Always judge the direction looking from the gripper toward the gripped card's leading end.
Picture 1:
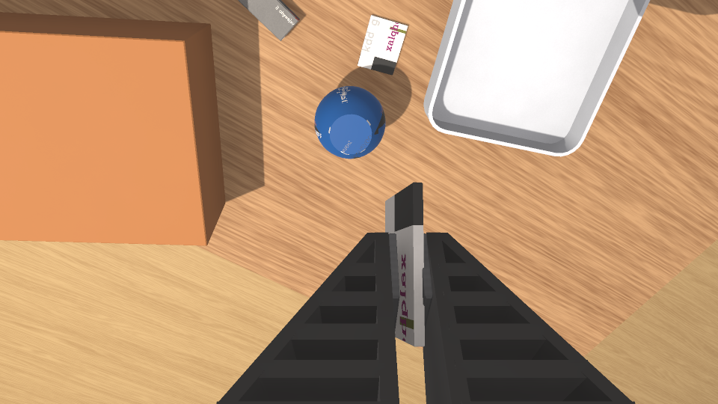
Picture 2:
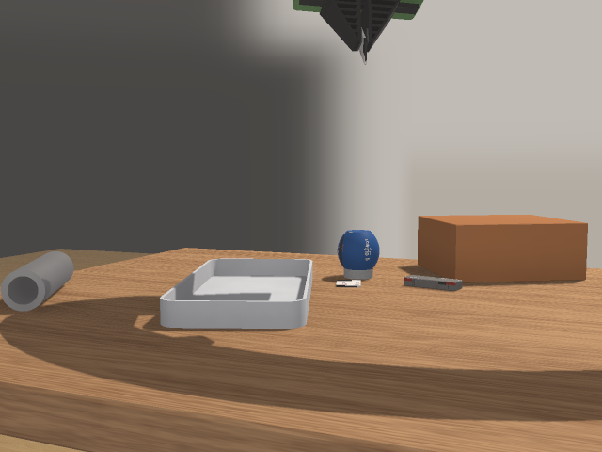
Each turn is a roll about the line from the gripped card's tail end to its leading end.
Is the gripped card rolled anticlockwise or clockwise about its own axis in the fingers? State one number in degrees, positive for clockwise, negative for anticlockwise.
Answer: +10

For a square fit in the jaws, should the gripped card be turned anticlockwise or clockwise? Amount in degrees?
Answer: anticlockwise, 10 deg
